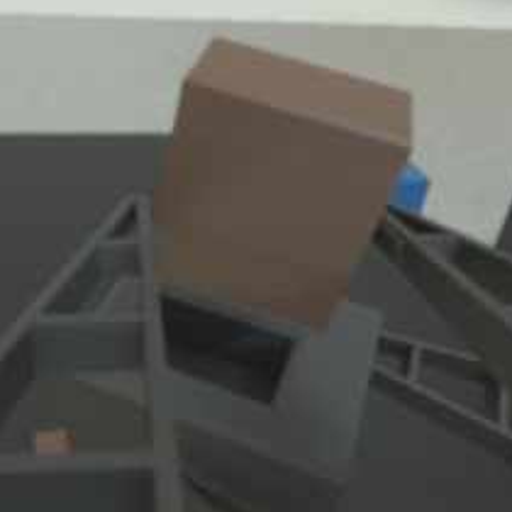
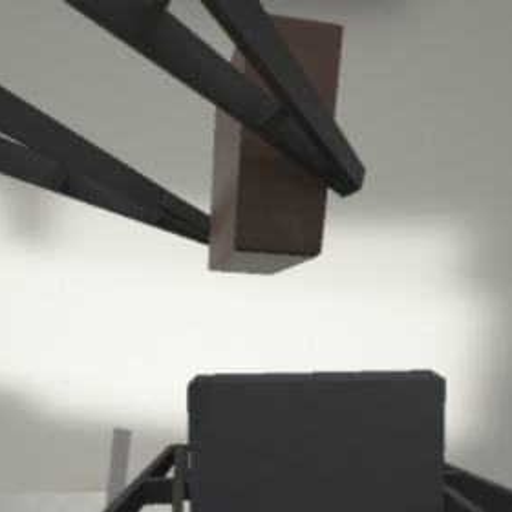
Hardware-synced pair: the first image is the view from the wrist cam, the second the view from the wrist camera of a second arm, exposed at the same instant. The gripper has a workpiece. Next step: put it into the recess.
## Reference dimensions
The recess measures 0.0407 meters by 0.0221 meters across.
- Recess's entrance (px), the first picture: (209, 338)
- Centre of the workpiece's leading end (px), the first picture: (240, 271)
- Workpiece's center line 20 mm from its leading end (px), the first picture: (264, 202)
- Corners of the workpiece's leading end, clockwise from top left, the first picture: (173, 220), (328, 272), (319, 332), (147, 270)
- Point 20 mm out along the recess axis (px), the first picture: (213, 284)
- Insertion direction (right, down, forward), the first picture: [0.00, 0.80, 0.60]
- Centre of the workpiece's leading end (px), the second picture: (256, 265)
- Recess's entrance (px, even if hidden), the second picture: (267, 380)
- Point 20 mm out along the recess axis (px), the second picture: (267, 310)
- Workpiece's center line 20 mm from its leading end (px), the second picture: (262, 185)
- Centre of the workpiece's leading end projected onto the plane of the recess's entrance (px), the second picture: (258, 379)
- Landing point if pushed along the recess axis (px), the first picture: (230, 359)

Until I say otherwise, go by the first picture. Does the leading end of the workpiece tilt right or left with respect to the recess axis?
Left

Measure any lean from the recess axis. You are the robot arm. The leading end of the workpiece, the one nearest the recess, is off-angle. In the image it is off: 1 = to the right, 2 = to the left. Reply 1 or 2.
2

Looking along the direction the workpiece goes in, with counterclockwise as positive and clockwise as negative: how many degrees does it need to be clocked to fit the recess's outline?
-6°

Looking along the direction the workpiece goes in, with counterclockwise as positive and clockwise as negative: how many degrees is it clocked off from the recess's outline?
6°

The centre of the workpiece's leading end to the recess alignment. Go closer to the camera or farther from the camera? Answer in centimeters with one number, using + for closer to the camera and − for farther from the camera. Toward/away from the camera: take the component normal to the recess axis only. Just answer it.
-0.58

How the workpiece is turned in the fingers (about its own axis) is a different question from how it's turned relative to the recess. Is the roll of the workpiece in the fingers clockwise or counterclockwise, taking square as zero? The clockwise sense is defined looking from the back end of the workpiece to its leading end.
Clockwise

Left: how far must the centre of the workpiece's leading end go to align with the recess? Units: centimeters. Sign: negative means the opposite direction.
0.59

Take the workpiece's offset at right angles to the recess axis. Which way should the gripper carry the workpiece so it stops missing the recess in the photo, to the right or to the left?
It should carry it to the left.

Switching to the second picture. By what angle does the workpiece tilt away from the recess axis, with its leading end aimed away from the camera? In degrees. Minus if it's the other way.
8

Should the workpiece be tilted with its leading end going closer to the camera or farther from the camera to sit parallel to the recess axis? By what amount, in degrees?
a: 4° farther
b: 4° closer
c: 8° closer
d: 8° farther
c

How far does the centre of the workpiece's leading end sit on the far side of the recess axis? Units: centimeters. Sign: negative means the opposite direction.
-0.78

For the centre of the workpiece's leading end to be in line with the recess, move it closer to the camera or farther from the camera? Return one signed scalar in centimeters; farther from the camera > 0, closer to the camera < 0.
0.78

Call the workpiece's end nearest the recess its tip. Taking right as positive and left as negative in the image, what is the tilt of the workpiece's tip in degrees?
-5°
